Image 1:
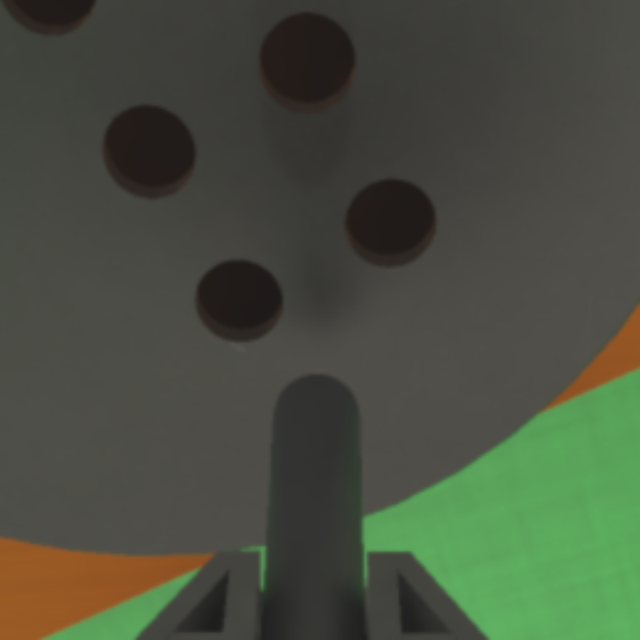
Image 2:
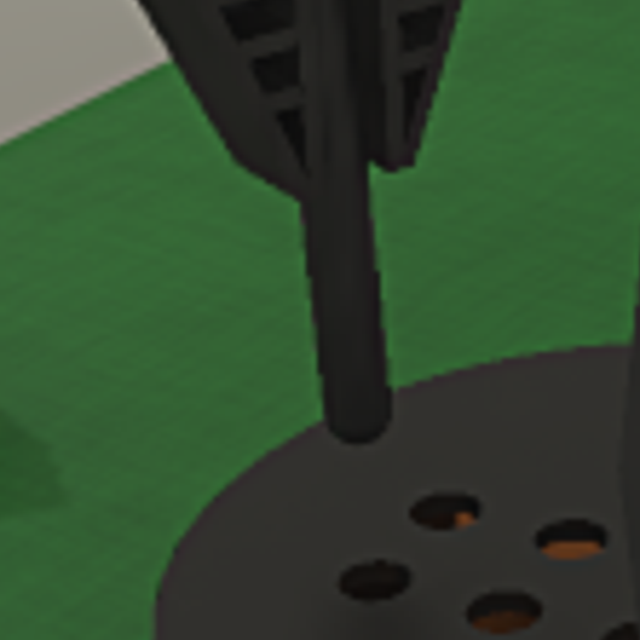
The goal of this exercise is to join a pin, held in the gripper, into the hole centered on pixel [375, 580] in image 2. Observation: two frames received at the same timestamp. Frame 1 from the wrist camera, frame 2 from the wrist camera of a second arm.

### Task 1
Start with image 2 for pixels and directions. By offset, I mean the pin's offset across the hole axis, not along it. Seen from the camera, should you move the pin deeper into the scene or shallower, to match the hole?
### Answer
Shallower

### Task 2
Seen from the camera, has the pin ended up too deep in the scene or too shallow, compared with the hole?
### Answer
Too deep

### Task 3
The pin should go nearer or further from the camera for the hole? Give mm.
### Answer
Nearer, 13.1 mm.
